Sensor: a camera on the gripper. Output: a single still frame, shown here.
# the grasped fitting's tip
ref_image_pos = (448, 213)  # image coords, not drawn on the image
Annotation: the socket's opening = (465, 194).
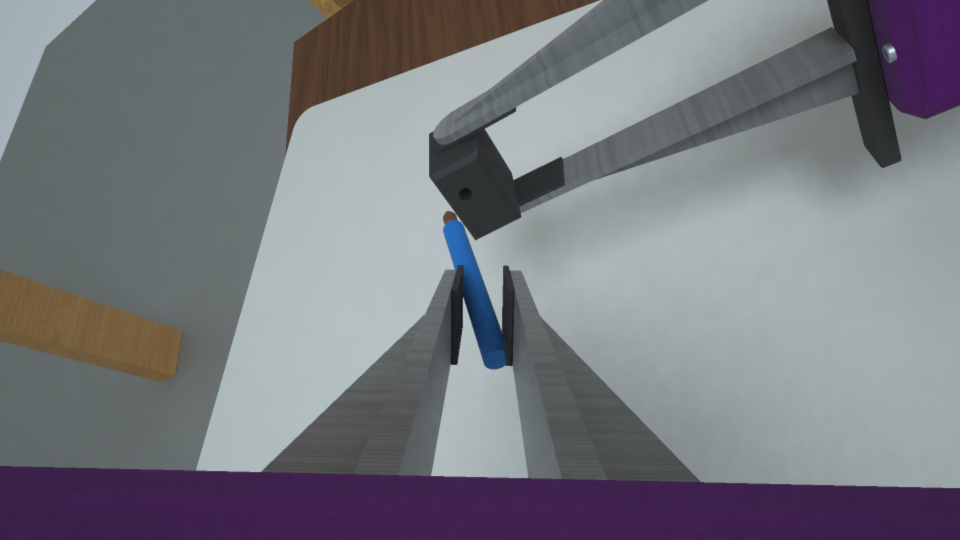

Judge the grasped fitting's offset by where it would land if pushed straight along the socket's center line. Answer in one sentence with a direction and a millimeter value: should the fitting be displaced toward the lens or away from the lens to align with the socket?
It should be displaced 3.5 mm away from the lens.

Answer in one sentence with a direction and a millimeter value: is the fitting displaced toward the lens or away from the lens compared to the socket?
It is displaced 3.5 mm toward the lens.

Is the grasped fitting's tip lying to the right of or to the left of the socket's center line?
Left

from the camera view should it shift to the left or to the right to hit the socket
to the right

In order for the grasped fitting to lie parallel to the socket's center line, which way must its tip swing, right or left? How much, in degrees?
Right, 9°

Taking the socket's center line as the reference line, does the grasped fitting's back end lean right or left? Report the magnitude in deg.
Right, 9°
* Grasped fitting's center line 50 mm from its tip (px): (486, 328)
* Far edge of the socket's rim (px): (466, 200)
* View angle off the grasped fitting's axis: 35°
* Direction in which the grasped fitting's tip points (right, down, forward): [-0.22, -0.61, 0.76]
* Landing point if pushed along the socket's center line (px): (446, 186)
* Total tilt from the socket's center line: 9°
